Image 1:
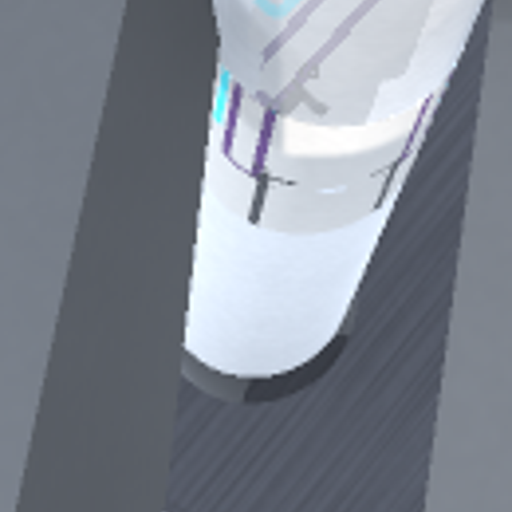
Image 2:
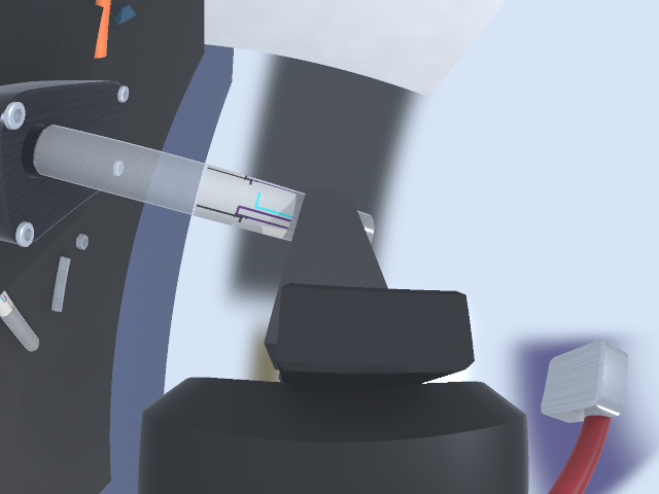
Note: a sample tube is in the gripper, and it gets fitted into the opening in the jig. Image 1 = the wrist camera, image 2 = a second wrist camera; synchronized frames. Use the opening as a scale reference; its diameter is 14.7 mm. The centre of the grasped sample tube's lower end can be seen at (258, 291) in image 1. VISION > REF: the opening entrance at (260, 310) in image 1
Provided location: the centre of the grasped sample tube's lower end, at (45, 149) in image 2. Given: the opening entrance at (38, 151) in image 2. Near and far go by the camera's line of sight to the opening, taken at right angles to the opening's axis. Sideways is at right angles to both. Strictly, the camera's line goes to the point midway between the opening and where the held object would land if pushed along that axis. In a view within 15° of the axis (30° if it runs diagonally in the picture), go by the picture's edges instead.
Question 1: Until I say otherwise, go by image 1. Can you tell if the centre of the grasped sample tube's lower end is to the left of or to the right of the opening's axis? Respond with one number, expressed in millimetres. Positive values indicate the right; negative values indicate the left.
+0.6

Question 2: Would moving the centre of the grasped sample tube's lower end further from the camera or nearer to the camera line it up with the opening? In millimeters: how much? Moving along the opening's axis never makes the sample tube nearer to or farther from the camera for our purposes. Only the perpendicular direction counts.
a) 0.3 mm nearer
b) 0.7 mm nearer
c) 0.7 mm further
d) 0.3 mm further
b

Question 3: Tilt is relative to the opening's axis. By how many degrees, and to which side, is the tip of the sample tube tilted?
9° to the left
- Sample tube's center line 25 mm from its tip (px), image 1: (280, 214)
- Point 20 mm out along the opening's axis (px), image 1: (222, 248)
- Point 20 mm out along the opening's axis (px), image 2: (93, 156)
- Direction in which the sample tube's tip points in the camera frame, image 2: [-0.89, -0.24, -0.39]
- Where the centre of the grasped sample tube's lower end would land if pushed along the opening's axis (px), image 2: (39, 148)
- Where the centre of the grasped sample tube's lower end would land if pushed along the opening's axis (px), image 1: (262, 298)

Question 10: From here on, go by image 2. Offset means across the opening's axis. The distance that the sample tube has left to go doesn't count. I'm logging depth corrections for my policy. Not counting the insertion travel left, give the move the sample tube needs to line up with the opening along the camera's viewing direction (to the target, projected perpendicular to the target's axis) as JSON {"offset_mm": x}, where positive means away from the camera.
{"offset_mm": -0.6}
